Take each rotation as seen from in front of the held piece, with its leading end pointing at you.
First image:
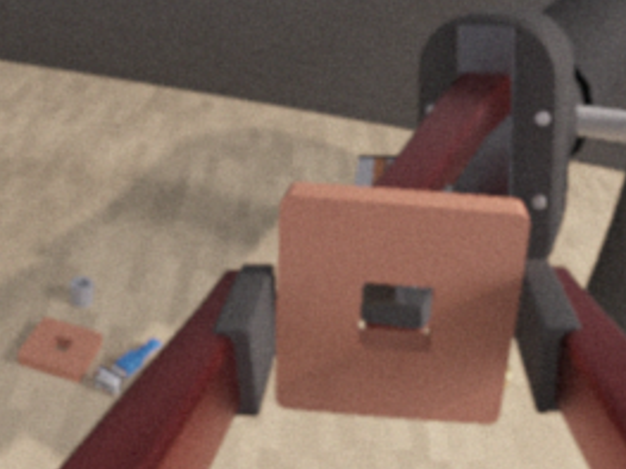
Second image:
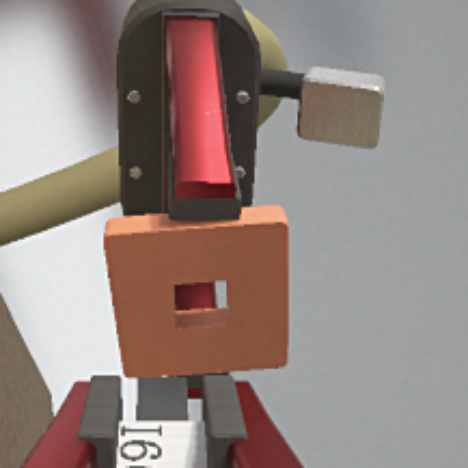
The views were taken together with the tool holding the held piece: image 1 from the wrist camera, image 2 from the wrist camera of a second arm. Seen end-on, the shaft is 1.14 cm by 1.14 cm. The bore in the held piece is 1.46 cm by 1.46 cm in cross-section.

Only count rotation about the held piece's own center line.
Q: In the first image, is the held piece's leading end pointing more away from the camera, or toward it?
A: away
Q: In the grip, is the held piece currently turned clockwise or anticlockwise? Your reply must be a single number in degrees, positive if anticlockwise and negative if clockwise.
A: +5.1
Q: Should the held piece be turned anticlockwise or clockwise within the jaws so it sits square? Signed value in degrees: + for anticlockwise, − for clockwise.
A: -5.1
